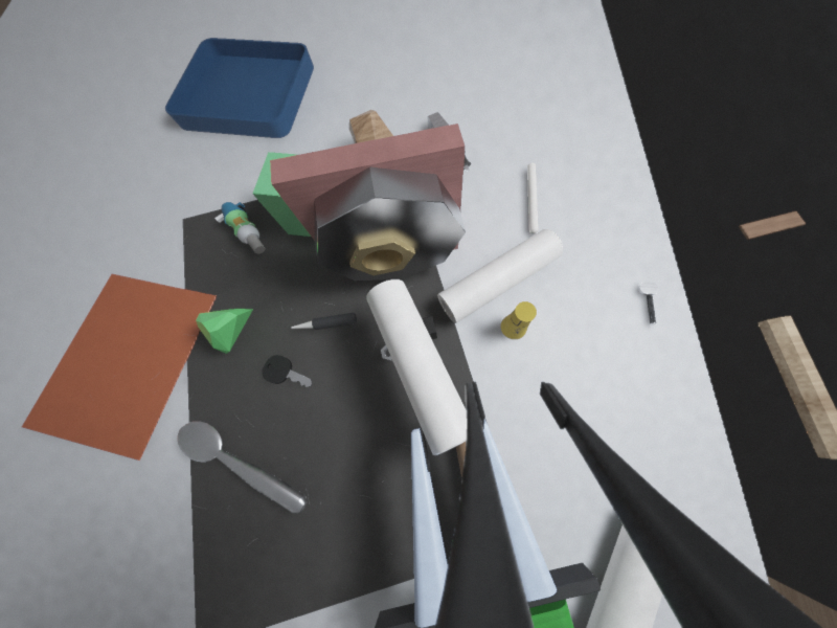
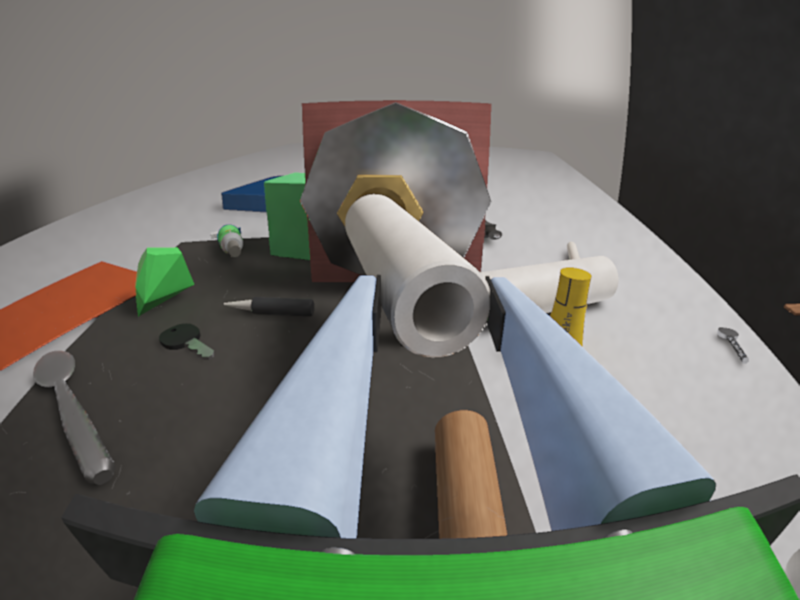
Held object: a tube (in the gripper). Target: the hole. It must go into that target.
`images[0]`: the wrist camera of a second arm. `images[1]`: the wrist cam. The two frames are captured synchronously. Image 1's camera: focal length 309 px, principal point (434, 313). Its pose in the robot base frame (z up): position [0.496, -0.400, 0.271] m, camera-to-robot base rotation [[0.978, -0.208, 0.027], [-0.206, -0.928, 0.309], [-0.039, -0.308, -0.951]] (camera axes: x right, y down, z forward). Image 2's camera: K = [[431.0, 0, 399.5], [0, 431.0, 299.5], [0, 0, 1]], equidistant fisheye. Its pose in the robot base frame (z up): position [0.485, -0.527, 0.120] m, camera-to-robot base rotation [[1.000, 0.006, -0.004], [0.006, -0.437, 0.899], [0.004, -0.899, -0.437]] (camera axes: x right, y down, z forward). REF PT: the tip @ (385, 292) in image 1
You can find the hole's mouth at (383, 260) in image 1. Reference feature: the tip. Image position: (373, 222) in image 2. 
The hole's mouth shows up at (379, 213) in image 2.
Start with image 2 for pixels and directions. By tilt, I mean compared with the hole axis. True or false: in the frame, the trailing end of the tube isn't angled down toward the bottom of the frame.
True
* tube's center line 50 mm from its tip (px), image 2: (393, 248)
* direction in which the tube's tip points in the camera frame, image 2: [-0.23, -0.38, 0.90]
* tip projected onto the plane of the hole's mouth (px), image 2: (376, 210)
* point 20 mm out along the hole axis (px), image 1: (387, 283)
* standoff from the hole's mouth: 27.6 mm

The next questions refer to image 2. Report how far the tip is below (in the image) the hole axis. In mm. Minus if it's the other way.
-2.0

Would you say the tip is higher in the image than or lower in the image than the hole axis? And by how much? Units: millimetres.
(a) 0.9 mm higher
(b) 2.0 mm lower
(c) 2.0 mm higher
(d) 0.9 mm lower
c
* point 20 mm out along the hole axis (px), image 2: (377, 222)
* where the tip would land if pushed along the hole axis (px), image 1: (380, 259)
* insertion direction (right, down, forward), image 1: [-0.21, -0.93, 0.31]
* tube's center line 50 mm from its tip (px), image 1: (412, 350)

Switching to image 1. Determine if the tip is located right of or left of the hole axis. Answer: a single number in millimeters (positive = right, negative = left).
-2.0

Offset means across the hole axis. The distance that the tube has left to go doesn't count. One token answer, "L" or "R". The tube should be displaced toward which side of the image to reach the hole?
R
